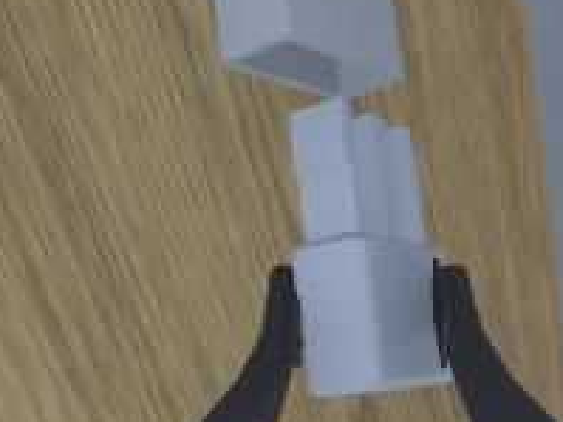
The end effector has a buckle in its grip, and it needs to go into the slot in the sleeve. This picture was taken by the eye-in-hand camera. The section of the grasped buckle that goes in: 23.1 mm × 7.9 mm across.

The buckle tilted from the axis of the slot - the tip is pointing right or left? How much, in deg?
0°
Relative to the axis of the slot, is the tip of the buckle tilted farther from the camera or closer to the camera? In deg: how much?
0°
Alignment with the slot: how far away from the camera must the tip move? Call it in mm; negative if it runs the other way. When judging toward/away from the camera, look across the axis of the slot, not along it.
-4.2
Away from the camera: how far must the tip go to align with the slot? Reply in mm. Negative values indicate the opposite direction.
-4.2
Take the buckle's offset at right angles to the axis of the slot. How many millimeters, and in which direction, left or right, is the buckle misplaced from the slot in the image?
3.6 mm, right
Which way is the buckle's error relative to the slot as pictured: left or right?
Right
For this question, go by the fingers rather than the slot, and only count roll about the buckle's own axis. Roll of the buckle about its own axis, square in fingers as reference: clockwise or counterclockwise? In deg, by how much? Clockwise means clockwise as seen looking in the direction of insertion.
counterclockwise, 29°
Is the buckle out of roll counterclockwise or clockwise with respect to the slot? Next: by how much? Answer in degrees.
clockwise, 7°
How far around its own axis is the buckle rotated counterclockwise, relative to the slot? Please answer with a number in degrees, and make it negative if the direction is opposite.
-7
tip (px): (352, 121)
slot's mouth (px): (317, 71)
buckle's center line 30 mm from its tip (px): (383, 338)
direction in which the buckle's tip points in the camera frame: [-0.13, -0.97, 0.20]
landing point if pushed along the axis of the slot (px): (345, 78)
